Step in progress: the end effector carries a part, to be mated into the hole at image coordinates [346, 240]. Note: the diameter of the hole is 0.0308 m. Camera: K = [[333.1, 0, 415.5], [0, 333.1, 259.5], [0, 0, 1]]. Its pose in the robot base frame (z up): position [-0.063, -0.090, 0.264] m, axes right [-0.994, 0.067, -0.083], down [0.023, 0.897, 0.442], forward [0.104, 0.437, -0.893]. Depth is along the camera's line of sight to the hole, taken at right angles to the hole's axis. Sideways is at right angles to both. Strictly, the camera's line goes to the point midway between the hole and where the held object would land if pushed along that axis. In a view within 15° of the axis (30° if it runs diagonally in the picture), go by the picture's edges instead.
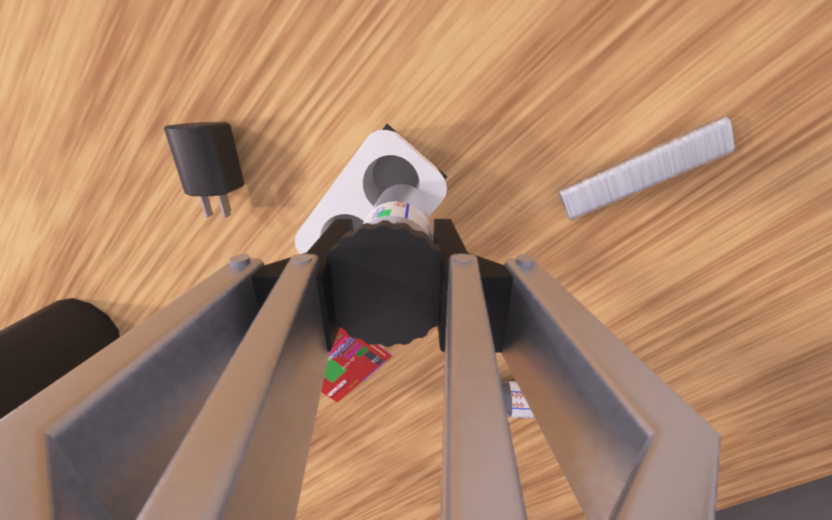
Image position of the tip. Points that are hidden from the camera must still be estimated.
[402, 210]

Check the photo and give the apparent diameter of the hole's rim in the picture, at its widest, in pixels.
55 px

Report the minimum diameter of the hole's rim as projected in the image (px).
50 px

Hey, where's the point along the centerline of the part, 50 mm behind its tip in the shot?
[396, 236]

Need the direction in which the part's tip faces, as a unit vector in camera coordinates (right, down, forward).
[0.01, -0.35, 0.94]

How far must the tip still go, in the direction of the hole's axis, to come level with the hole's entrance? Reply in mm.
1.5 mm

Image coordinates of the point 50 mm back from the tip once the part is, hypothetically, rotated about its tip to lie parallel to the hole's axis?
[397, 236]

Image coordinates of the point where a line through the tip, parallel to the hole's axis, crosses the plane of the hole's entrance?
[402, 209]

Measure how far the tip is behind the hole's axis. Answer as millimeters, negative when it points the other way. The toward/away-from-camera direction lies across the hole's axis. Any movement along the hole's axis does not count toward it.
-30.1

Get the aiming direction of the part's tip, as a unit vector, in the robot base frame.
[0.08, 0.09, -0.99]

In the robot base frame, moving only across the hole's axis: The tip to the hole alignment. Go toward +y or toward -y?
+y

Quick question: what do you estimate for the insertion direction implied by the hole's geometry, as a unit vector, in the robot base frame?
[0.09, 0.09, -0.99]

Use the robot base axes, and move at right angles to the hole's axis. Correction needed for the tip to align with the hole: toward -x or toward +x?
+x

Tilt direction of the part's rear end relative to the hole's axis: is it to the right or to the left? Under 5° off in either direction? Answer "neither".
neither

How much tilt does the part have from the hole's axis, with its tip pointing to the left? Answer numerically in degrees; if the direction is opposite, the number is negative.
0
